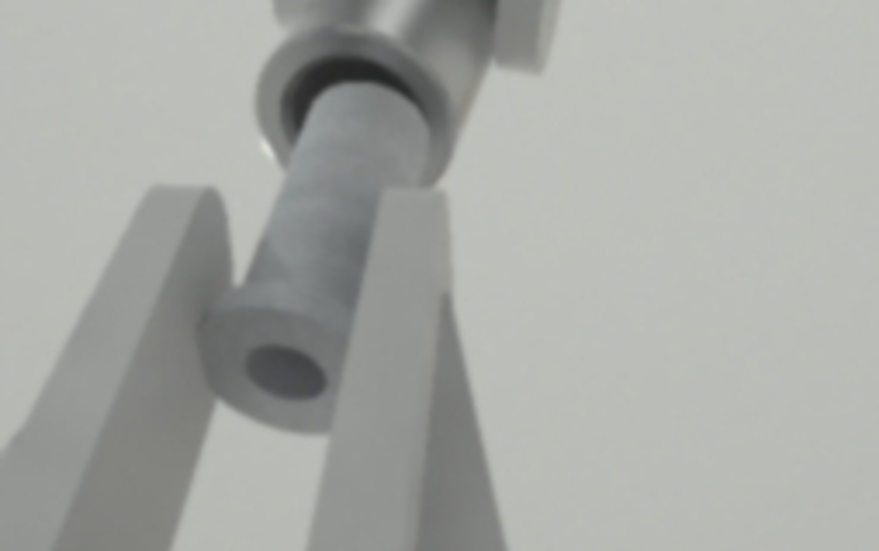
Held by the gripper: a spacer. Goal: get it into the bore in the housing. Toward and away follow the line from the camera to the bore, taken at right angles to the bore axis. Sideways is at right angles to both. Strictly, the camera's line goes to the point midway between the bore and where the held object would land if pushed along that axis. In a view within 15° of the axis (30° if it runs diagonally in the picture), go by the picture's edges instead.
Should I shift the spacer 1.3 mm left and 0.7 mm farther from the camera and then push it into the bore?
Not yet. Swing the spacer's tail end 6.0 degrees left and 10.4 degrees closer to the camera, pivoting on its tip. Then make that move, and guide it straight in.
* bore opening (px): [352, 122]
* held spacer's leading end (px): [369, 130]
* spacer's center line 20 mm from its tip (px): [295, 343]
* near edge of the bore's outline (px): [379, 71]
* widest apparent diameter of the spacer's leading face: 123 px
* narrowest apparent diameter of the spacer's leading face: 89 px
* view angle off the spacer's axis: 43.1 degrees
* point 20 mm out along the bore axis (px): [266, 278]
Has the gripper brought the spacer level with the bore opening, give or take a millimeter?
yes
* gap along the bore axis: 1.0 mm
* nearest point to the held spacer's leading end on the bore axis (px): [349, 129]
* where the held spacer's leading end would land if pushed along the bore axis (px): [372, 124]
